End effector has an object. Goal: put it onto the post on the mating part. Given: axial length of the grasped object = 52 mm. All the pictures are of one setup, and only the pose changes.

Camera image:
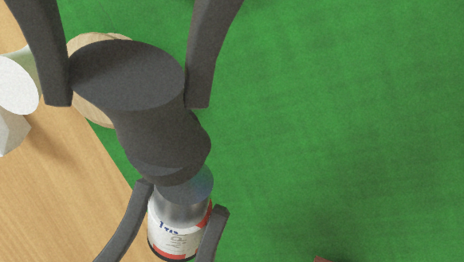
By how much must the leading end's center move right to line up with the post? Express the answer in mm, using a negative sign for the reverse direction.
6

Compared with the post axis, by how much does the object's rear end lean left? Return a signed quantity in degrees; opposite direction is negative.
16

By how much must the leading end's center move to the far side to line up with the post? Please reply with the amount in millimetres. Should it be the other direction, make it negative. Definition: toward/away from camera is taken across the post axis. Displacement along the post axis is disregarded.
-3

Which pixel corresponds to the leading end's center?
(170, 151)

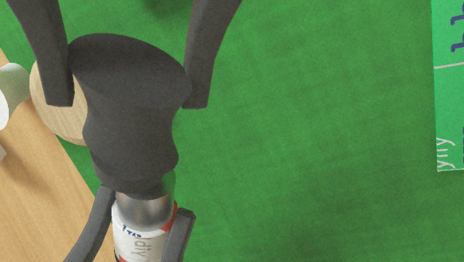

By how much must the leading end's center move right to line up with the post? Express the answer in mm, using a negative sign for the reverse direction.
6

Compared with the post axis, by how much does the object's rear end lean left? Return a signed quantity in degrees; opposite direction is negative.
0

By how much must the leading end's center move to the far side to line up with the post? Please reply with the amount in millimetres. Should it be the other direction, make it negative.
-2

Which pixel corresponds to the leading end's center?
(130, 159)

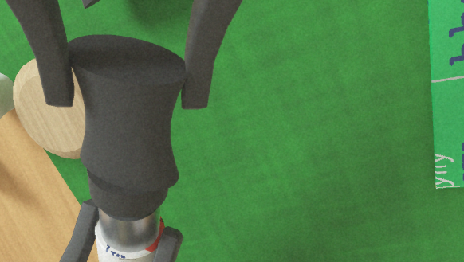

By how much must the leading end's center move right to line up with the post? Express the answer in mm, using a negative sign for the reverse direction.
0

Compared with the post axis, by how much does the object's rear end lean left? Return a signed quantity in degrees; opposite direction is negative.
0

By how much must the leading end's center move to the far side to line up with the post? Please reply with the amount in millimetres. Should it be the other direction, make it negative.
0

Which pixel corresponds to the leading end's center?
(129, 187)

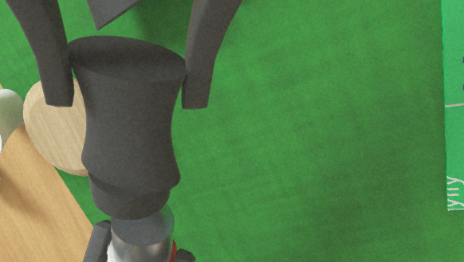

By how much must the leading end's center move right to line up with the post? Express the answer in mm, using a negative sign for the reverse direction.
4

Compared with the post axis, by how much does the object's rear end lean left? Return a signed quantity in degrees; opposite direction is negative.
1

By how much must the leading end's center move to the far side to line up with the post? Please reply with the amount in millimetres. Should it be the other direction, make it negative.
-5

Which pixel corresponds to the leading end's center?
(130, 189)

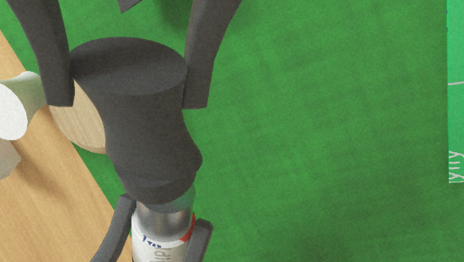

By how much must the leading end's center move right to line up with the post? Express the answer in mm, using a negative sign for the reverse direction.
3

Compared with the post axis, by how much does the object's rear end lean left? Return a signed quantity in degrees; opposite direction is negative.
11

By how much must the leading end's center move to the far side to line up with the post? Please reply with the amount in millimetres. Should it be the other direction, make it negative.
3

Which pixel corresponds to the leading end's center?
(158, 171)
